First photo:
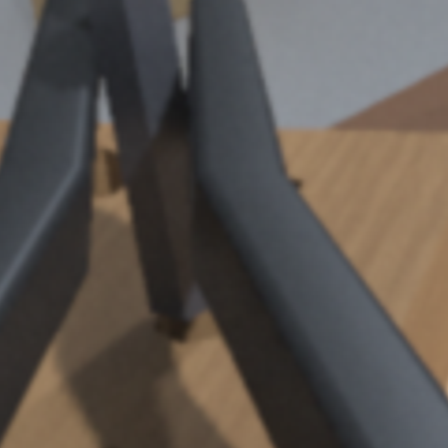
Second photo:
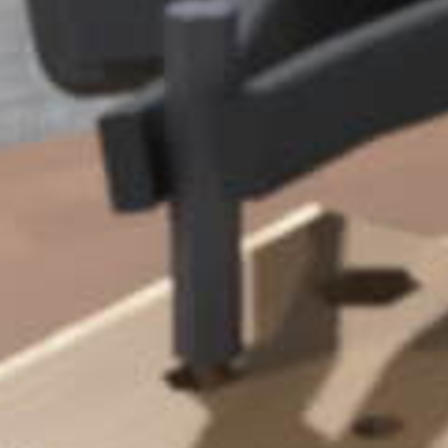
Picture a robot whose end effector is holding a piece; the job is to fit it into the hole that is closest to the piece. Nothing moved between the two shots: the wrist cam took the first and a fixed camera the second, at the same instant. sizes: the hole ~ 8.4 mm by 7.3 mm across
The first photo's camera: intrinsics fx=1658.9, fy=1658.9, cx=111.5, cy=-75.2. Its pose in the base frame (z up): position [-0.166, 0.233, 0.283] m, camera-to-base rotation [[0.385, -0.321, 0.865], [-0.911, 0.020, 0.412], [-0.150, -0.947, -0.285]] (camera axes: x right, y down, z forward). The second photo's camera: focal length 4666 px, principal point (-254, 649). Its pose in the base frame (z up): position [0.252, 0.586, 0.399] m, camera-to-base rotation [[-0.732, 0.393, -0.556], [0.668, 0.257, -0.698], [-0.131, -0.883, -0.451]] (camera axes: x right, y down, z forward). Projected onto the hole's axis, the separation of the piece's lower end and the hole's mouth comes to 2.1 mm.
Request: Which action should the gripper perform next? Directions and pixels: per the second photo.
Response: Swing the piece's tail end 4° left and 5° toward the camera, pivoting on its tip. Roll it 21° clockwise, as seen from its tail end. Shift the piece 0.8 mm left. Then push it straight in.
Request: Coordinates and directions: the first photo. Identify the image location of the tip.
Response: (185, 296)
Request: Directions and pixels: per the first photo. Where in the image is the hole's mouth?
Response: (199, 317)
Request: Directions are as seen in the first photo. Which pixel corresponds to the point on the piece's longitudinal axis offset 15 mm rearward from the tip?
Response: (157, 148)
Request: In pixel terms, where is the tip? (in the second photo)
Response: (209, 356)
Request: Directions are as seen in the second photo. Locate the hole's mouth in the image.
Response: (202, 375)
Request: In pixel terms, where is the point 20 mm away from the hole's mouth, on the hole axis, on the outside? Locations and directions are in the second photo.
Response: (184, 188)
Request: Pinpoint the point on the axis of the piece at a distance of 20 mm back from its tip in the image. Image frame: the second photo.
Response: (204, 161)
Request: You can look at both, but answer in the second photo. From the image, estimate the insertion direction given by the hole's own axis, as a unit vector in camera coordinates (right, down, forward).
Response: [0.13, 0.88, 0.45]
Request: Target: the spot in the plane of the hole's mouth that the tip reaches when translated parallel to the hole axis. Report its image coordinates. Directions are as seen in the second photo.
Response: (210, 375)
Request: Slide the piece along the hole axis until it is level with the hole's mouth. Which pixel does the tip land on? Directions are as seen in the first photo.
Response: (189, 318)
